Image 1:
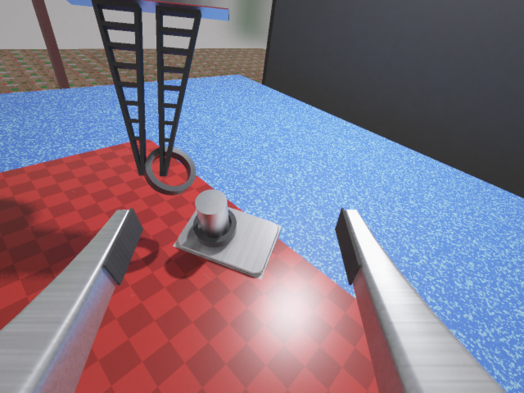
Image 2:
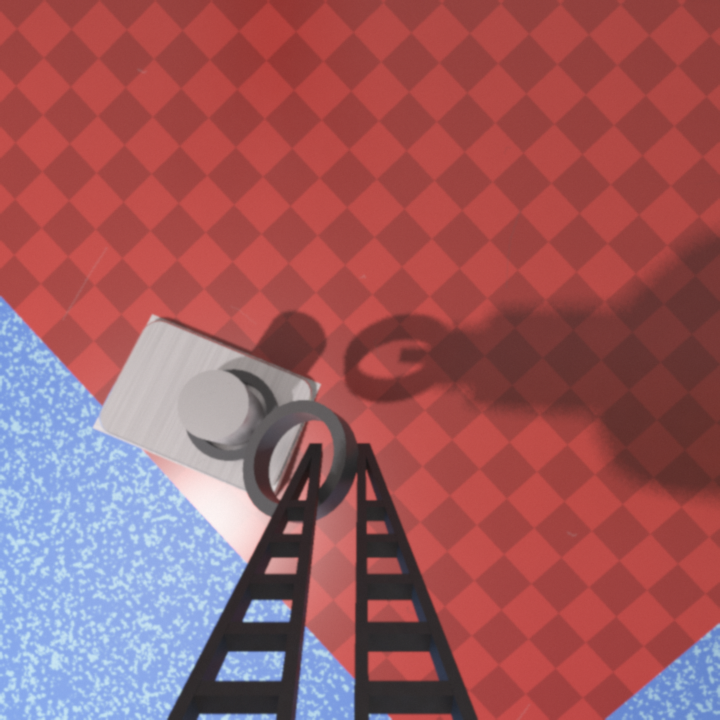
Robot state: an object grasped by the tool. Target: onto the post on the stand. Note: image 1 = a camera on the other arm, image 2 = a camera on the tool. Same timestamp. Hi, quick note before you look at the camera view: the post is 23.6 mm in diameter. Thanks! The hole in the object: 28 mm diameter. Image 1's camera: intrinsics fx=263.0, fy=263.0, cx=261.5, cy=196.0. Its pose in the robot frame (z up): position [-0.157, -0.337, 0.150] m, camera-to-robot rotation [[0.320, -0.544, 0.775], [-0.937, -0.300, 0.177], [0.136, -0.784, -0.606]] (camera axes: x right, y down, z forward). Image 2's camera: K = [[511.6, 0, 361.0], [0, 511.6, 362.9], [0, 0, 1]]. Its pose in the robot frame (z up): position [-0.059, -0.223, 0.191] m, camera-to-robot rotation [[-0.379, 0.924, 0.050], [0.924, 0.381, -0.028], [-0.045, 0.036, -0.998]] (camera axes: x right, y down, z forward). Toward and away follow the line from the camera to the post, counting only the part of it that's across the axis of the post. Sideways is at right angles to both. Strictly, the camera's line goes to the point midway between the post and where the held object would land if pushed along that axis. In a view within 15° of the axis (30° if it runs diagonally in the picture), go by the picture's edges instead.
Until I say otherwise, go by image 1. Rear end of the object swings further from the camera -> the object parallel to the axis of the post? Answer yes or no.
yes
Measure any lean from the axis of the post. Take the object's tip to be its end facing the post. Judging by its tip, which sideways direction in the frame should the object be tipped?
Right
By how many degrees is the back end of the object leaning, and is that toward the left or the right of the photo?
23°, toward the right.
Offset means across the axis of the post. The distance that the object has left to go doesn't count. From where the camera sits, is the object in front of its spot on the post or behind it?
behind
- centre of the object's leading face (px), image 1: (169, 173)
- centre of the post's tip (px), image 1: (211, 201)
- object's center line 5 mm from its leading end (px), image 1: (170, 170)
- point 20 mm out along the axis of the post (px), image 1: (208, 184)
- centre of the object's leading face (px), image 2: (306, 463)
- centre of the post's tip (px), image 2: (213, 404)
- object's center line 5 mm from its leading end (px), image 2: (298, 459)
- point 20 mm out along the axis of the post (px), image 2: (197, 395)
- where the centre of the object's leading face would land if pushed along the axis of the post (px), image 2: (308, 463)
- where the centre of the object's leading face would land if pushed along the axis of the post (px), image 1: (171, 181)
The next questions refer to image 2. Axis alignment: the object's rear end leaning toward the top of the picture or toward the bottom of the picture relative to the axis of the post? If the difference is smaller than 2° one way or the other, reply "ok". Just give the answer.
up
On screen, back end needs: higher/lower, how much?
Lower, 12°
